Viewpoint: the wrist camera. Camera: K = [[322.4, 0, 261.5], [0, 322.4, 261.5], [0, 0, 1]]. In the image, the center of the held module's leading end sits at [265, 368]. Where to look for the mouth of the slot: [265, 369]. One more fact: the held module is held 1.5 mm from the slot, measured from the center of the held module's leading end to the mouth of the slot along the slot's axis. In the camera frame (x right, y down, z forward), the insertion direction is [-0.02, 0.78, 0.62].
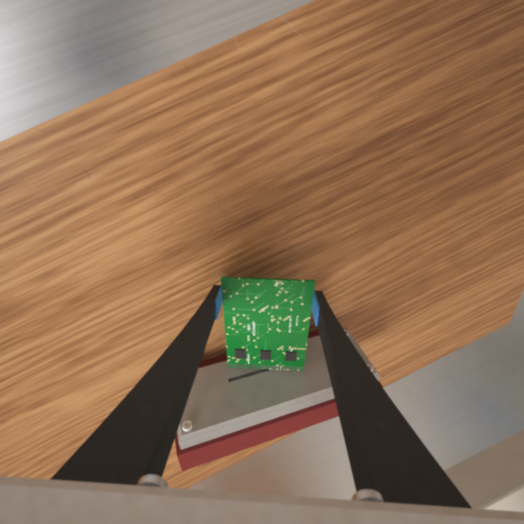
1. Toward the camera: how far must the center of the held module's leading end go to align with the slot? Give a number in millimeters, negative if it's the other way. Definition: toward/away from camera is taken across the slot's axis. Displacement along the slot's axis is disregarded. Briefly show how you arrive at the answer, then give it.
Leading end at [265, 368], slot at [265, 369]
Gap along the axis ≈ 1.5 mm
Pushed straight in, it lands at [265, 369]
Its miss has a component of 0.0 px toward the camera
Scale that way ≈ 1.51 px/mm
Offset = 0.0 / 1.51 = 0.0 mm
Final answer: 0.0
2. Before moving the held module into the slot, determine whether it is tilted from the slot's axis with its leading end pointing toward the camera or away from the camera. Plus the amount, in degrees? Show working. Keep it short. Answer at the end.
Leading end at [265, 368]
50 mm back along its center line: [267, 304]
If it were straight, that would be at [268, 309]
The difference has a component of 4.4 px away from the camera
At about 1.49 px/mm, that's 4.4 / 1.49 = 3.0 mm
Its back end leans asin(3.0 / 50) = 3° that way, so its leading end points toward the camera
Final answer: Toward, 3°
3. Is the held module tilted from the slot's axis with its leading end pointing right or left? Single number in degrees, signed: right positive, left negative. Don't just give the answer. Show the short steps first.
Leading end at [265, 368]
50 mm back along its center line: [267, 304]
If it were straight, that would be at [268, 309]
The difference has a component of 1.6 px left
At about 2.04 px/mm, that's 1.6 / 2.04 = 0.8 mm
Its back end leans asin(0.8 / 50) = 1° that way, so its leading end points right
Final answer: +1
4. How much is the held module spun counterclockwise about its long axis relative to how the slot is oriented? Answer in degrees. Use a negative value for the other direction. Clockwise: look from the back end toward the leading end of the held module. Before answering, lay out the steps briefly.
Across its leading end, its midline runs from [228, 366] to [302, 370]
Matched to the slot, that would run from [229, 378] to [299, 358]
So it's rolled about 22° clockwise
Final answer: -22
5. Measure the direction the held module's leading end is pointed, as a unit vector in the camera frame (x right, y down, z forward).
[-0.01, 0.82, 0.57]
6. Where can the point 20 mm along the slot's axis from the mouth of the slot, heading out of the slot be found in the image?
[266, 348]
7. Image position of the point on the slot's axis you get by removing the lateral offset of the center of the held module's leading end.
[265, 368]
